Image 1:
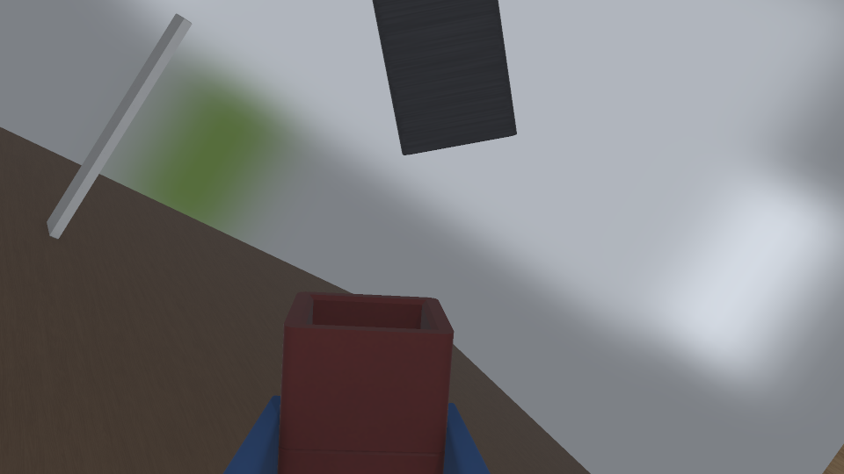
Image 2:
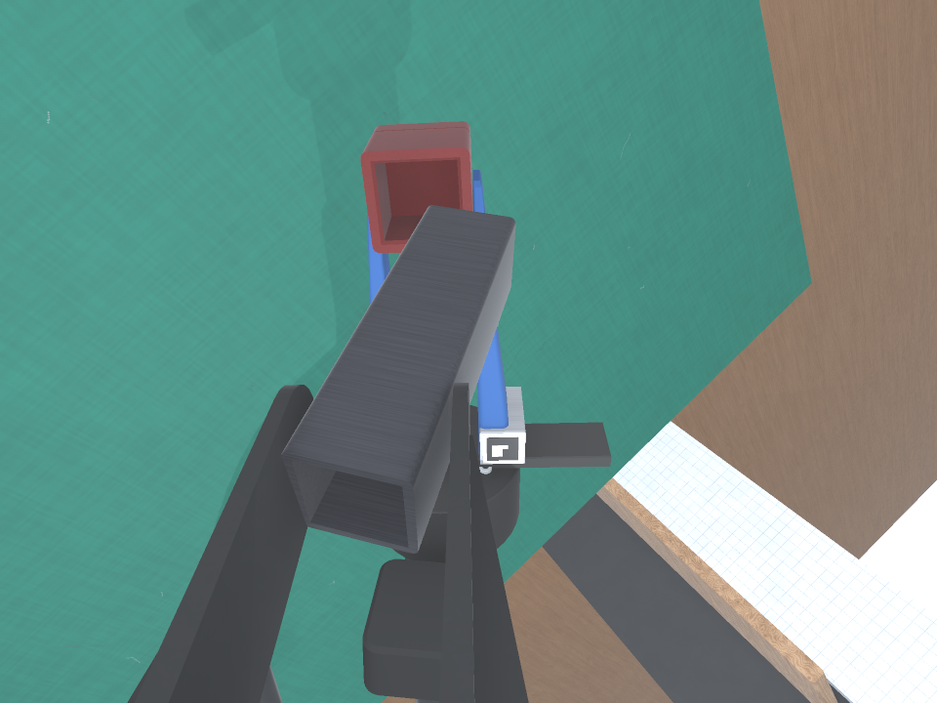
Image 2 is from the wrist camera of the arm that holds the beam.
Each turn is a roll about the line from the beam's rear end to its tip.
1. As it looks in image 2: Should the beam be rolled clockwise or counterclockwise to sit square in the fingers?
Counterclockwise

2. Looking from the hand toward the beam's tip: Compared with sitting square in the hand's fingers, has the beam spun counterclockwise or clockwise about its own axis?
Clockwise
